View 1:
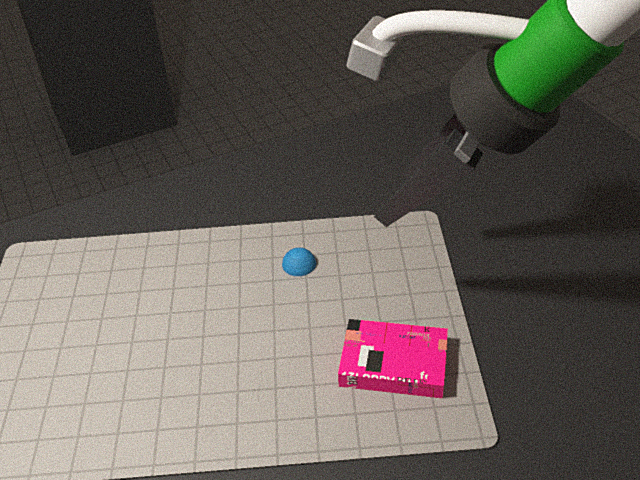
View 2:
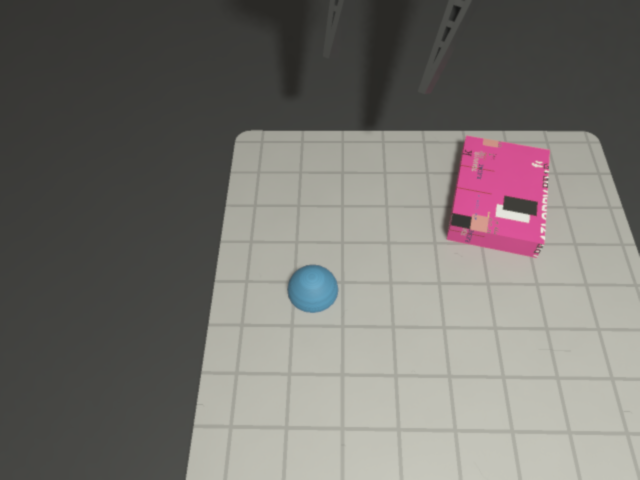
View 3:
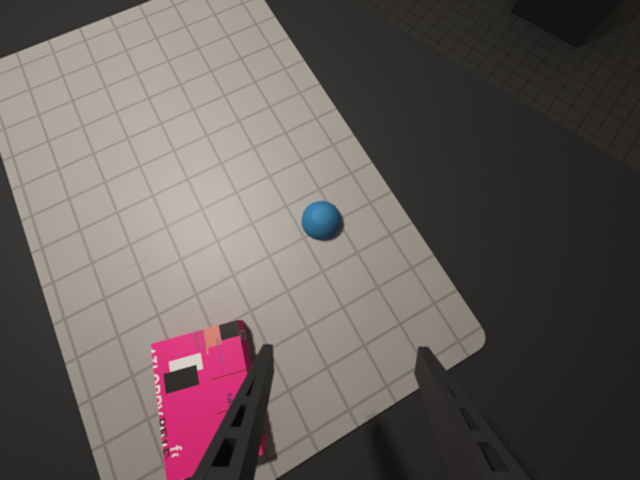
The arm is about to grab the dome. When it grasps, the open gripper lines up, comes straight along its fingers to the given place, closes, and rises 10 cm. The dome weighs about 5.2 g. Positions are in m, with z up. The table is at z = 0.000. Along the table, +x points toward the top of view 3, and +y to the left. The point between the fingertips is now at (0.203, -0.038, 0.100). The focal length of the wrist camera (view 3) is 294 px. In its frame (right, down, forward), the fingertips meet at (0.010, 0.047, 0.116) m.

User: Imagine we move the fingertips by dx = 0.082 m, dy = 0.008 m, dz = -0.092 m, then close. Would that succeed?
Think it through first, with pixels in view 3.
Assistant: Open fingertips: (286, 228) and (359, 229)
Their height above the table: 0.009 m
Way in: clear.
The fingers overlap it by 0.004 m from their tips.
They meet a corner or a slope.
That's too steep for friction to hold.
Answer: No
